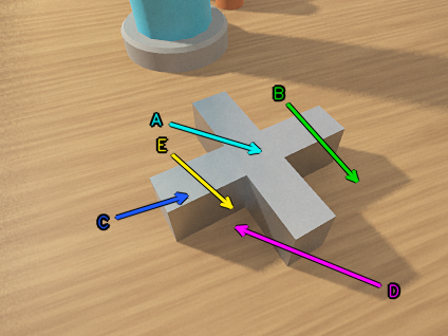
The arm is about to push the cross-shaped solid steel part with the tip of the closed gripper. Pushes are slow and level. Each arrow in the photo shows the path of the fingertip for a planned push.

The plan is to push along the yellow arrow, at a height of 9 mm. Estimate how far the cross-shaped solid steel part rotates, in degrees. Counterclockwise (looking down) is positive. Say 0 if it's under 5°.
28
